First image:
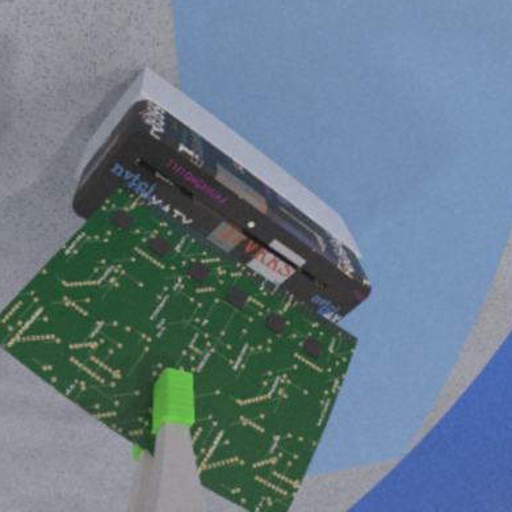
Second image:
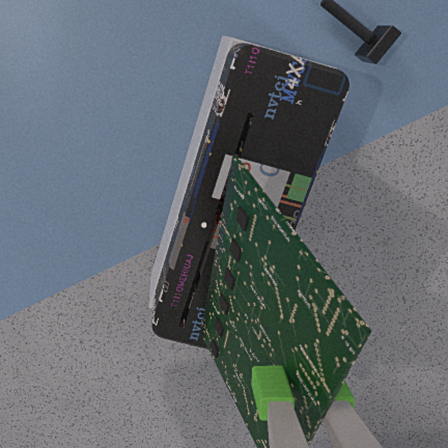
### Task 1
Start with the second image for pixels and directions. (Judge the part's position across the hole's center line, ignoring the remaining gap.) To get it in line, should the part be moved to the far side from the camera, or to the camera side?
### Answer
To the camera side, 3.5 mm.

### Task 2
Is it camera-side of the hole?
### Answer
No.

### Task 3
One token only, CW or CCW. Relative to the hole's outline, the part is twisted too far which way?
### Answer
CCW

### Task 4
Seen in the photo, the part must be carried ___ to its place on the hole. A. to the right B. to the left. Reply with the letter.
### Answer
A

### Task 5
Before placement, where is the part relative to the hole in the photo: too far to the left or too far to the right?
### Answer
It's too far to the left.

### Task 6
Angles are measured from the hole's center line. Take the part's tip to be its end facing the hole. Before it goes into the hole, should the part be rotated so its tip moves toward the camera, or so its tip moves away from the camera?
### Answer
It should be rotated so its tip moves away from the camera.

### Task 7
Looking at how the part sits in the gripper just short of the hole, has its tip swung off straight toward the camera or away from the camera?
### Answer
Its tip has swung 29° toward the camera.

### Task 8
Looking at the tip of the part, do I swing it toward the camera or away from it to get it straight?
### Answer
Away

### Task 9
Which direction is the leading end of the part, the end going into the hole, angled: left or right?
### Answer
left

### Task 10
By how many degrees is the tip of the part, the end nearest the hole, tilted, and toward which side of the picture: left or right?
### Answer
15° to the left

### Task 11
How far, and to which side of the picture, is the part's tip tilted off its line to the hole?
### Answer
15° to the left
